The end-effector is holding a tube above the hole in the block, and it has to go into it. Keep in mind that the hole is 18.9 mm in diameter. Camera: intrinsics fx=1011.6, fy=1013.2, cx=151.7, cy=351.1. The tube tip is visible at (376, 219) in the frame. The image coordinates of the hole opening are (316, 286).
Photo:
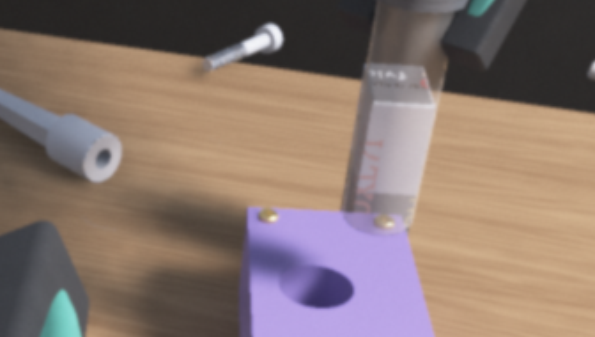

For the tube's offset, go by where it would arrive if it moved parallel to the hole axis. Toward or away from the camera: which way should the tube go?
Toward the camera

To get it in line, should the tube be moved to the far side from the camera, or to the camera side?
To the camera side, 3 mm.

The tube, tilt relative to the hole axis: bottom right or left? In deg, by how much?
0°

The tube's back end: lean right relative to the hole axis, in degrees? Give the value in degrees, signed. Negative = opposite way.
0

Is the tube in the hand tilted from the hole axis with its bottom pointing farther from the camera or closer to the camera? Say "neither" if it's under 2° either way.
neither

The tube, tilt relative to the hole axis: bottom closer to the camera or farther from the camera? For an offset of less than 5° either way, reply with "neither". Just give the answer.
neither
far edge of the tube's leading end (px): (378, 204)
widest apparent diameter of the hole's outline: 76 px
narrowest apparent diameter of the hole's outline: 42 px
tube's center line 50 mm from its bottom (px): (416, 11)
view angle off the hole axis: 56°
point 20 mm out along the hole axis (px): (327, 217)
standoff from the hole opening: 20 mm
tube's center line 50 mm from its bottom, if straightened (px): (416, 12)
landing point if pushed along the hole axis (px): (363, 287)
